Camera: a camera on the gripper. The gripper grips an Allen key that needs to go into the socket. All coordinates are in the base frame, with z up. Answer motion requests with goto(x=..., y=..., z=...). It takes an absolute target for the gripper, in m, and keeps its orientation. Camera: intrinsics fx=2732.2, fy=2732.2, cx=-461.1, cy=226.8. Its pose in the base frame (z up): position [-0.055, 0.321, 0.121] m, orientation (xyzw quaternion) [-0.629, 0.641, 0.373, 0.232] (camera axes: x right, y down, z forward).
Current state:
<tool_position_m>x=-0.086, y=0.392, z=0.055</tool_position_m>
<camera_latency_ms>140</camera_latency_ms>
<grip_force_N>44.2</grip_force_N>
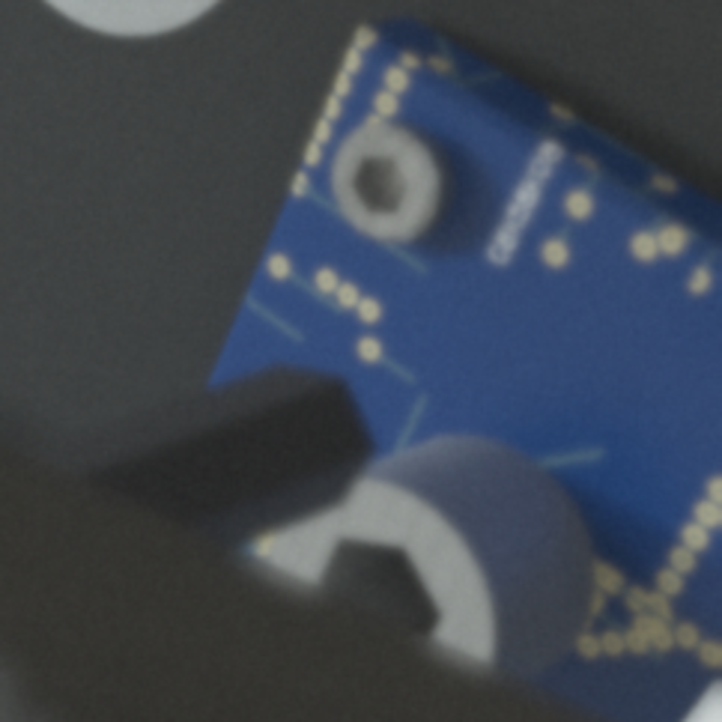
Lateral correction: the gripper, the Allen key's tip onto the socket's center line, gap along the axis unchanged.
goto(x=-0.098, y=0.397, z=0.055)
